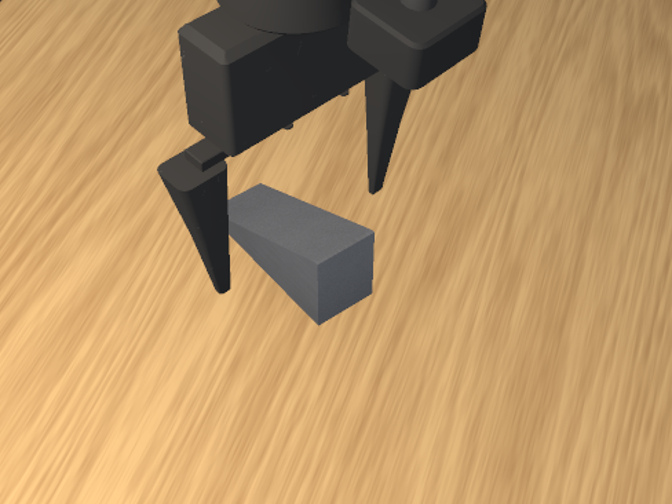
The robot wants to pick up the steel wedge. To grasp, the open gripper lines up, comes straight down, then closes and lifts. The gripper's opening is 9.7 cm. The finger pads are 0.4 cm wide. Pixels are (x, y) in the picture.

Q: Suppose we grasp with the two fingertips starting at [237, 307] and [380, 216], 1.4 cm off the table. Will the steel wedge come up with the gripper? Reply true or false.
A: true
